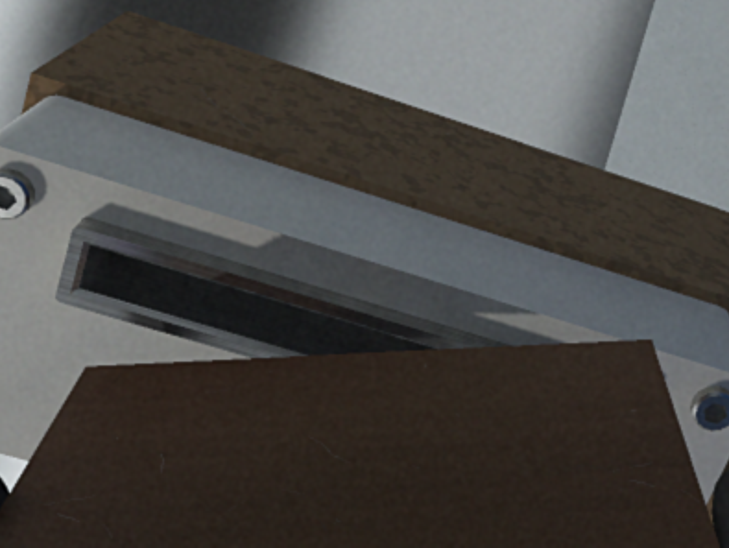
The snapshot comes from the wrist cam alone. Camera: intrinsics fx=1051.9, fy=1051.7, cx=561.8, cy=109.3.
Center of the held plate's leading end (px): (376, 366)
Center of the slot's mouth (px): (358, 351)
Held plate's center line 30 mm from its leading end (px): (354, 538)
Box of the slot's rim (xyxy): [76, 247, 622, 445]
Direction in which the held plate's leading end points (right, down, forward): [-0.09, -0.33, 0.94]
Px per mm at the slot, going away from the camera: 6.8
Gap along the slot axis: 5 mm
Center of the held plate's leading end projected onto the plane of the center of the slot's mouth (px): (381, 345)
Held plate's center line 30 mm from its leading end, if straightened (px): (338, 535)
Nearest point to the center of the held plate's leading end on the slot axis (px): (353, 372)

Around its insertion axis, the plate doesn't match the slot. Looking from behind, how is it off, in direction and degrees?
Counter-clockwise by 20.4°

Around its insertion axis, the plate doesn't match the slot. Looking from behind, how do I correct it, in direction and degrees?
Clockwise by 20.4°

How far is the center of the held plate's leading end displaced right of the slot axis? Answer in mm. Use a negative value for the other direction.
3

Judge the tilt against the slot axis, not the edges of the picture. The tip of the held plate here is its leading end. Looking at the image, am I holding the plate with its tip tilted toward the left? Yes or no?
Yes

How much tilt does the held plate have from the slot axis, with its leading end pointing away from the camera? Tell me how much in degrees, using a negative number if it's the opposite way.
-0.1

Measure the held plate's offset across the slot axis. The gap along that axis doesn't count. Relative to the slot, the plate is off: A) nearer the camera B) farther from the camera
A

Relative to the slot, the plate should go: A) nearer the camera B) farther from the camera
B
